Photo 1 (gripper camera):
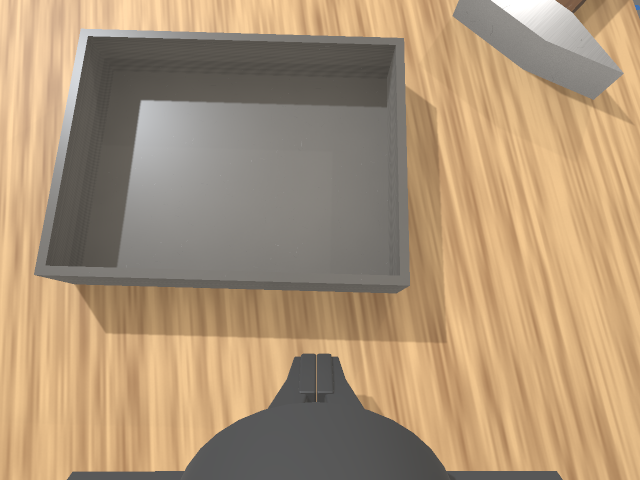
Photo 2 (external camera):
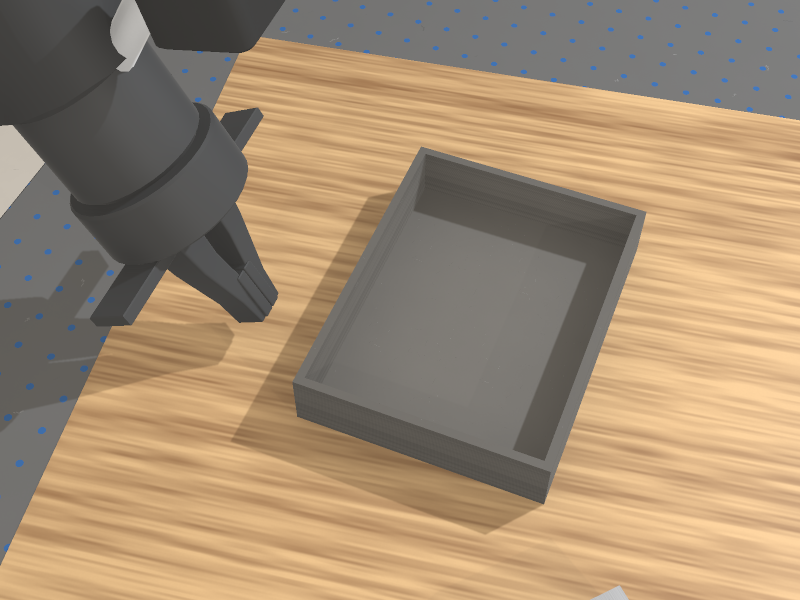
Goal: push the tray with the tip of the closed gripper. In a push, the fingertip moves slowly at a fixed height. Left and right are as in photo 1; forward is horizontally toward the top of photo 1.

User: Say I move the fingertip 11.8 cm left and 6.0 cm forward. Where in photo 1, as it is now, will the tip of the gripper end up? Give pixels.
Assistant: (50, 230)

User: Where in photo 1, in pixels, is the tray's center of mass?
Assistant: (241, 166)

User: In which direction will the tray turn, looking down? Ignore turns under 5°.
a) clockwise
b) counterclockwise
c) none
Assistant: a

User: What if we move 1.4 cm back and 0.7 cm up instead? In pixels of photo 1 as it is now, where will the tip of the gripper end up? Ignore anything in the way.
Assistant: (316, 410)
